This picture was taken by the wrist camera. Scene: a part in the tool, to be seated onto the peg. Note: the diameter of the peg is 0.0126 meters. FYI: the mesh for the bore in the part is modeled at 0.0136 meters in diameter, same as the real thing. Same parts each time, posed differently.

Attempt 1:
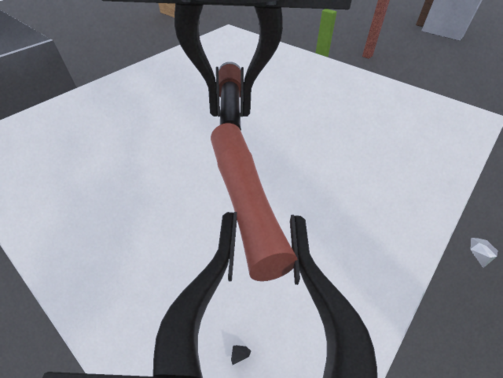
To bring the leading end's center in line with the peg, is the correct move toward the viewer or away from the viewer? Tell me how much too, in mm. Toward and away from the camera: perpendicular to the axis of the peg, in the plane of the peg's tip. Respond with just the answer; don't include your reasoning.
0.7 mm away

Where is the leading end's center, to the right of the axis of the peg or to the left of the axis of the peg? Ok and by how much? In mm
2.3 mm left

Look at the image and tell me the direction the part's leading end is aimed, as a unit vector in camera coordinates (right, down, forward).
[-0.26, -0.69, 0.68]

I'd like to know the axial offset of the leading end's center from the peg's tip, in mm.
7.9

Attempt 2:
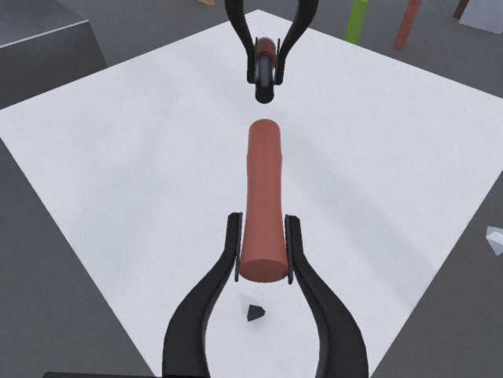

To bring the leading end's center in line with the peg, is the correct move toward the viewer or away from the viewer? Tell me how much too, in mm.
0.1 mm toward

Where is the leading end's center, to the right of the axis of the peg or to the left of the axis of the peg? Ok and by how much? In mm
0.0 mm

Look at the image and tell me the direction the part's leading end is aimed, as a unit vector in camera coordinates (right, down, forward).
[0.03, -0.73, 0.68]

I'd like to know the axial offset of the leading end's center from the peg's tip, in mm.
40.0

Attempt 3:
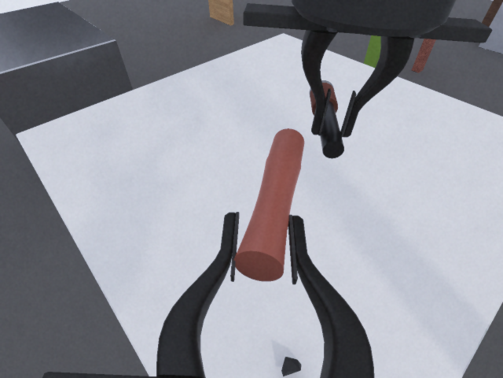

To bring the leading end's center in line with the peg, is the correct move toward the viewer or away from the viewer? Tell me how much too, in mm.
13.2 mm away

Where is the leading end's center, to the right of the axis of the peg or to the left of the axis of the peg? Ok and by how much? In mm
24.5 mm left

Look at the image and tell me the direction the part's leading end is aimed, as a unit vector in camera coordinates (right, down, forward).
[0.22, -0.65, 0.73]

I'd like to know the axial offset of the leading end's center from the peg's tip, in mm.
4.1

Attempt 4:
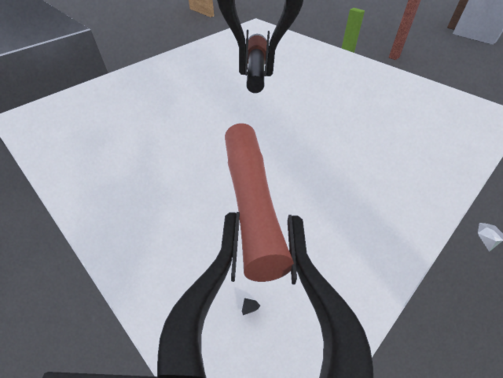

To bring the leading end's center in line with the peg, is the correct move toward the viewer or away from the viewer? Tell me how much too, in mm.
4.9 mm toward

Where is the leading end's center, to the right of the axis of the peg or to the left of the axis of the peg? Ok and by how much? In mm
7.1 mm left

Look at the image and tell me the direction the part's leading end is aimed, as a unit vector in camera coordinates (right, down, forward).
[-0.15, -0.69, 0.70]

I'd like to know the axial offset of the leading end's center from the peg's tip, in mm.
55.0

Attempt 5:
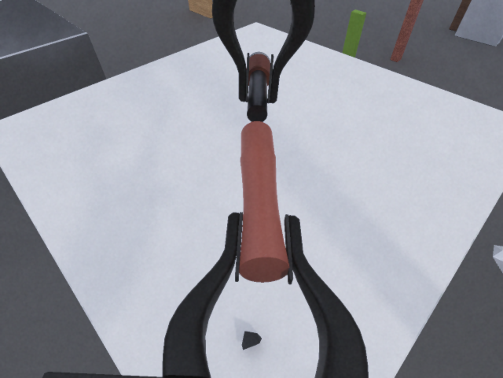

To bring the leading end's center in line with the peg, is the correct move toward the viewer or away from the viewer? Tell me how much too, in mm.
1.5 mm toward

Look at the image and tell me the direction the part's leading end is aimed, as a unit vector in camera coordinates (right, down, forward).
[-0.02, -0.71, 0.70]

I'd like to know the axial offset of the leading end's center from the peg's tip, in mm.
18.8

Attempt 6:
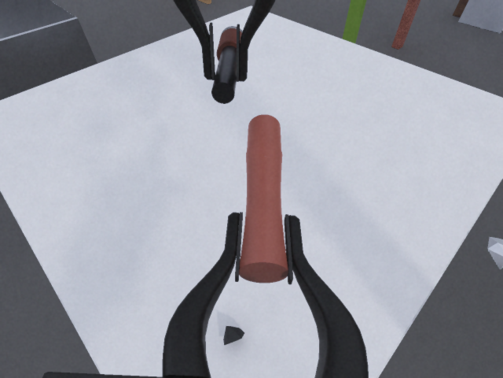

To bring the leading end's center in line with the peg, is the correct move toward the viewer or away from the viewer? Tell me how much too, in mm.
11.7 mm toward

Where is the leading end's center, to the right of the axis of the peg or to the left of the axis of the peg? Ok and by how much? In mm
24.1 mm right

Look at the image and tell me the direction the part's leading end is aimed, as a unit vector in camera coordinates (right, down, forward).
[0.03, -0.77, 0.64]

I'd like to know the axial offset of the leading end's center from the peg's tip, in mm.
10.8
